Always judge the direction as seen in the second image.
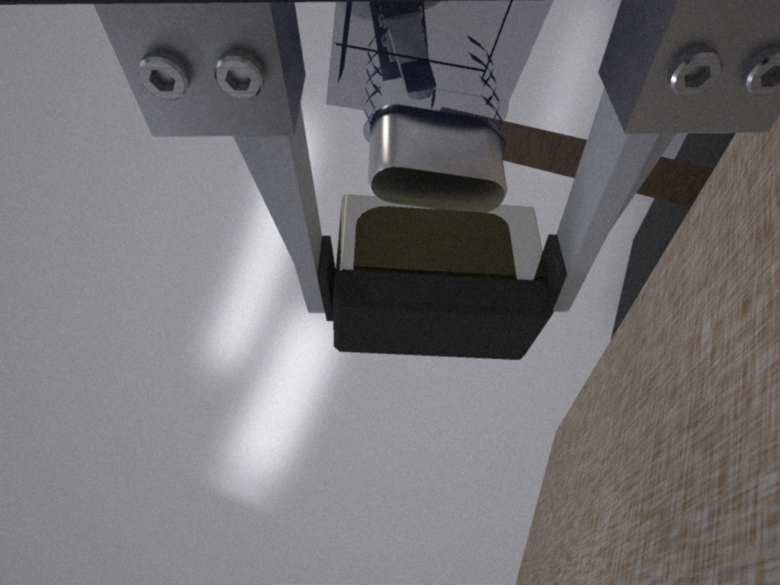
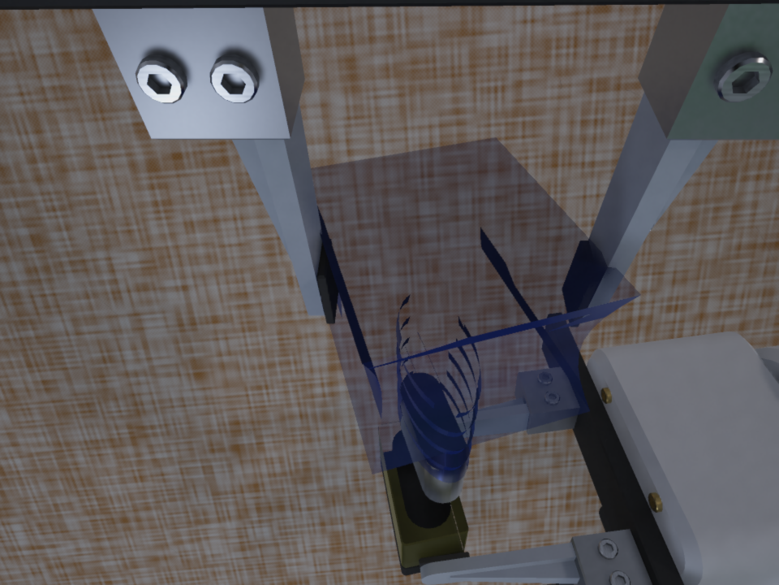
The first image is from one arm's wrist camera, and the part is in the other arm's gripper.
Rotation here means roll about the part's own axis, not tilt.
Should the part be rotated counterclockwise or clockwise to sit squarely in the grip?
clockwise
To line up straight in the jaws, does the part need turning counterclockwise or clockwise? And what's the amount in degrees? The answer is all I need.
19 degrees clockwise
